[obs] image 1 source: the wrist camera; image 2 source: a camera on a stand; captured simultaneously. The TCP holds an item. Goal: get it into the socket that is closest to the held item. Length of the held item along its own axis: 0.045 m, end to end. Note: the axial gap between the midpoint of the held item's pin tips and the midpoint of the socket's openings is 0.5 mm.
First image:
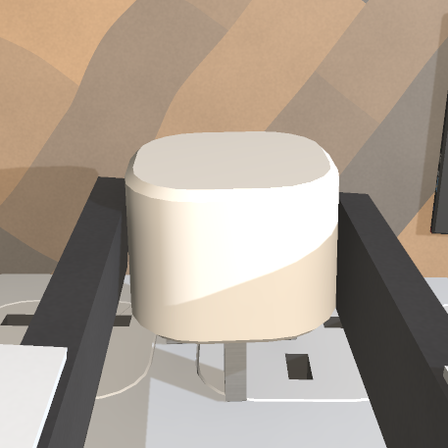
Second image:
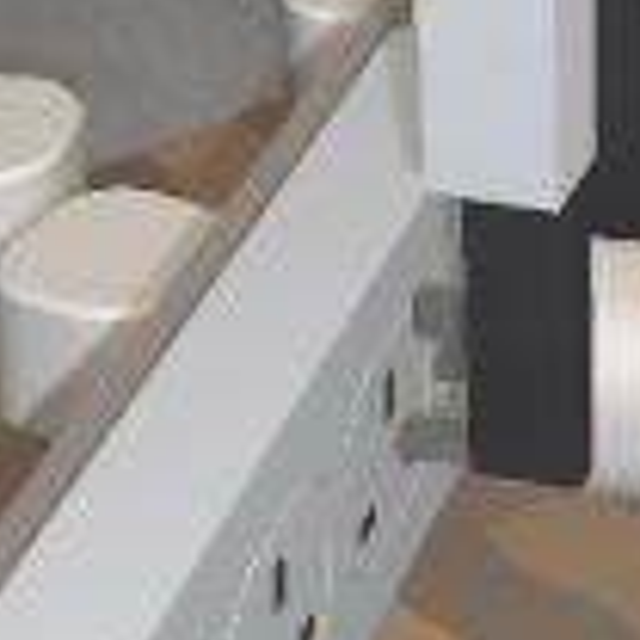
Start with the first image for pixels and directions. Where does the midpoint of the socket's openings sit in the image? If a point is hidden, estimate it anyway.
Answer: (294,345)
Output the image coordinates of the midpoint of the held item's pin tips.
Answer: (233,365)
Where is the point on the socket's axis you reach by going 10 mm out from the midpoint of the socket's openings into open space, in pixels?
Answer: (296,303)
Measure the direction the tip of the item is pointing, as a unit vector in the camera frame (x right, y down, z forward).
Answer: [0.01, 0.97, 0.23]
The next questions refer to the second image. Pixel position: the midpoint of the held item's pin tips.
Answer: (417,349)
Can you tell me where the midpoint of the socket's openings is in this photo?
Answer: (389,435)
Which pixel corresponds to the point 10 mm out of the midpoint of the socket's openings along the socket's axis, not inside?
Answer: (448,443)
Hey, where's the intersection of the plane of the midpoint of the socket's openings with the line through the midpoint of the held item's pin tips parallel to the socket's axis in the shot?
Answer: (415,349)
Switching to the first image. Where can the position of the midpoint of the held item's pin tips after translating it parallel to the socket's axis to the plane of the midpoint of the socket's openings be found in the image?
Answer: (233,367)
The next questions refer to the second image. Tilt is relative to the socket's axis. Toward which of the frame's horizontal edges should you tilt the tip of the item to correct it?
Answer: Toward the top edge
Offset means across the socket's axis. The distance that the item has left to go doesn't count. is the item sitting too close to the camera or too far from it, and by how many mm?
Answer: too far from the camera, 6.5 mm
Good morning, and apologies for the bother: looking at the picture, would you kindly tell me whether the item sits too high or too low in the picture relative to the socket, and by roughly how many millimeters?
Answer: Too high, by 14.2 mm
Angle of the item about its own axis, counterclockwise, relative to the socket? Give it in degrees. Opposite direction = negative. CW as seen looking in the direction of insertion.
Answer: 2
